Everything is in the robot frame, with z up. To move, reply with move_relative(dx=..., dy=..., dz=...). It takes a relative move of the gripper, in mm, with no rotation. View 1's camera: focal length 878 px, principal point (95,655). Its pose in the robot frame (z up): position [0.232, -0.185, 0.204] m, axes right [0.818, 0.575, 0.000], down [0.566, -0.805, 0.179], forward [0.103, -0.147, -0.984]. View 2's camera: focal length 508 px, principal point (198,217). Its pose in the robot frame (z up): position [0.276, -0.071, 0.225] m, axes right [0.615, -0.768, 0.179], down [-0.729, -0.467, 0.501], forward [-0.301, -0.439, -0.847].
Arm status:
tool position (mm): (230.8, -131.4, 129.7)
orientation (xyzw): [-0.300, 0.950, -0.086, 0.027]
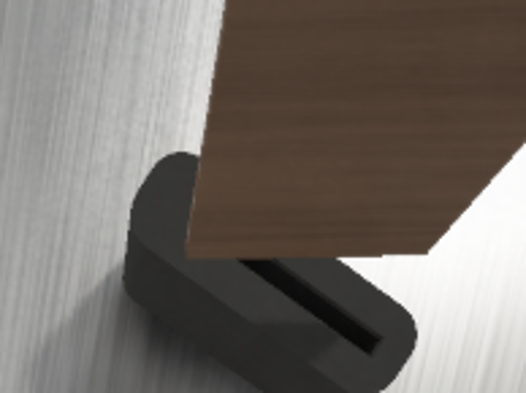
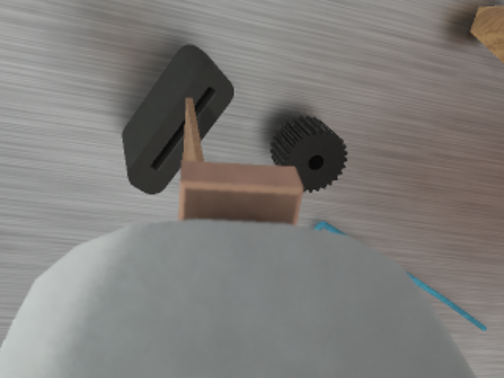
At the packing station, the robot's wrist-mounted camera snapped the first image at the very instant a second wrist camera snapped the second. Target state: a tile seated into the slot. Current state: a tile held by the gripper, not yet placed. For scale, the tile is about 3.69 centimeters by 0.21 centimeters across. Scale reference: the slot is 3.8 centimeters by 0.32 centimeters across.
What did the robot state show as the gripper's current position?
(230.8, -131.4, 129.7)

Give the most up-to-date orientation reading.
[-0.300, 0.950, -0.086, 0.027]

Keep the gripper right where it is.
move_relative(dx=0.0, dy=0.0, dz=0.0)

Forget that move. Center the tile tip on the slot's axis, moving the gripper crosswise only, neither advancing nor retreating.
move_relative(dx=1.3, dy=-0.4, dz=0.0)
